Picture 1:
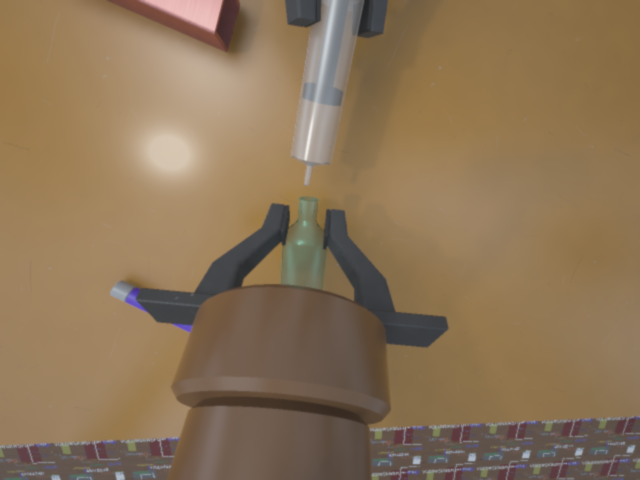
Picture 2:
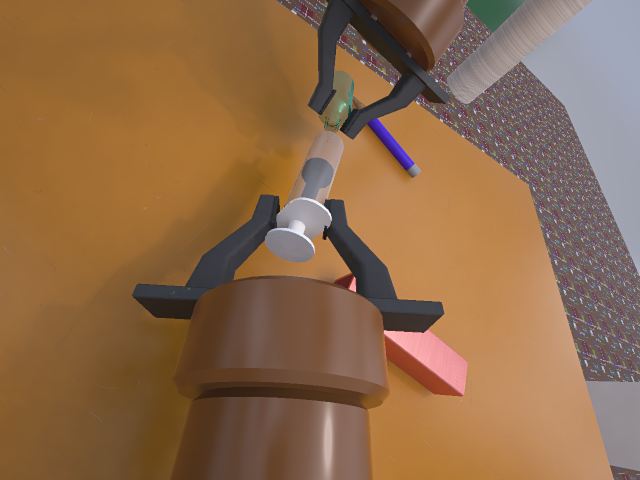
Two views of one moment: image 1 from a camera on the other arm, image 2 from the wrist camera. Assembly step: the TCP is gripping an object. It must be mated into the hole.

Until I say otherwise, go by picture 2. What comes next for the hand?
Swing the object's tail end 6° right, pivoting on its tip. Shift the object 0.002 m left. Then slide it straight in.
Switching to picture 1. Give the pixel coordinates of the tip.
(306, 185)
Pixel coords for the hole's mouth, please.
(308, 198)
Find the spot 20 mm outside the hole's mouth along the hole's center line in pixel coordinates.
(311, 162)
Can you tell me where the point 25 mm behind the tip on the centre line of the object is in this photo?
(314, 137)
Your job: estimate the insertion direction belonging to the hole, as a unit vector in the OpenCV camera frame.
[-0.09, 0.92, 0.37]
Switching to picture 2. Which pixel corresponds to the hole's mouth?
(331, 127)
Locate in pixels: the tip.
(332, 134)
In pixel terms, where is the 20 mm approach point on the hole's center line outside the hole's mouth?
(328, 143)
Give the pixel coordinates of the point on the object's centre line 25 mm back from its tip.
(324, 154)
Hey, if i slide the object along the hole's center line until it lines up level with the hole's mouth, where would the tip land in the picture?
(333, 129)
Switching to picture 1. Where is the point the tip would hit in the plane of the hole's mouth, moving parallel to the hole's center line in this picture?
(305, 198)
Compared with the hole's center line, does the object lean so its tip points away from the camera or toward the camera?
toward
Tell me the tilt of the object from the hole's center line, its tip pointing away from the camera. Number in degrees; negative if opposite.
-3
